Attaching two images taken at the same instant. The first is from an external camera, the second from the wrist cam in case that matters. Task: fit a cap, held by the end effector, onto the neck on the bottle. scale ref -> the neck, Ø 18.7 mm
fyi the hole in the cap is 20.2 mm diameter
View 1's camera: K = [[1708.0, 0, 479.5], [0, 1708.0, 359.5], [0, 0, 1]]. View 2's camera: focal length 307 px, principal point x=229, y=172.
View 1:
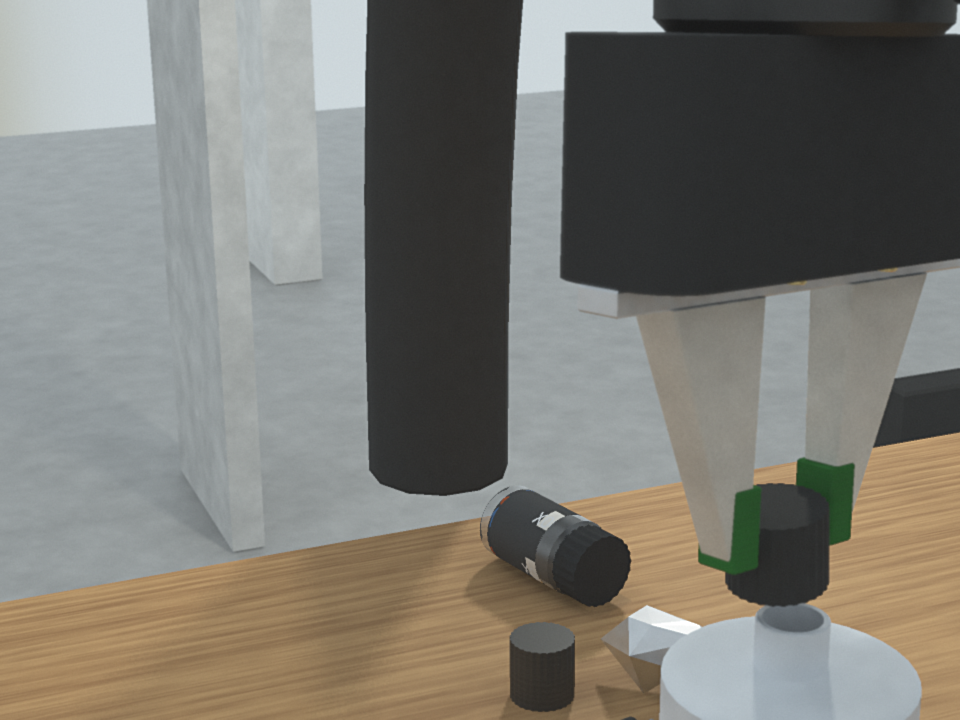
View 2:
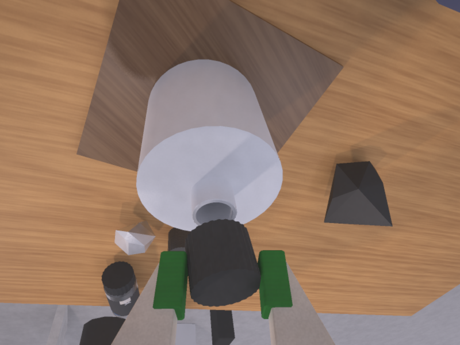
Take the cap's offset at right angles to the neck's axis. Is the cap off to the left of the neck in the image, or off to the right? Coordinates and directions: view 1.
It's off to the left.
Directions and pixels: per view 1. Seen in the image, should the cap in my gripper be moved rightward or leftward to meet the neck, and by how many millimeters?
Rightward, 4.4 mm
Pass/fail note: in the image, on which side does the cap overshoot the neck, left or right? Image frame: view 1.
Left
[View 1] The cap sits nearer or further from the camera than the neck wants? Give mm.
Further, 3.3 mm.
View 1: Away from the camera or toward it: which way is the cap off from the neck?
away
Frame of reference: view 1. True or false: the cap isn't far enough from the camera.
False
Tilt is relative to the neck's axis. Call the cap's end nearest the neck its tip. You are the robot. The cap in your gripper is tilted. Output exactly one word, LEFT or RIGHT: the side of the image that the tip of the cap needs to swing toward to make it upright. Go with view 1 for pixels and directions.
LEFT
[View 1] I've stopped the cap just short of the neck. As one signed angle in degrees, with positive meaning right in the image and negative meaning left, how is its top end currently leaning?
-3°
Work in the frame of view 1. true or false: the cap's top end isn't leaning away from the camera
true
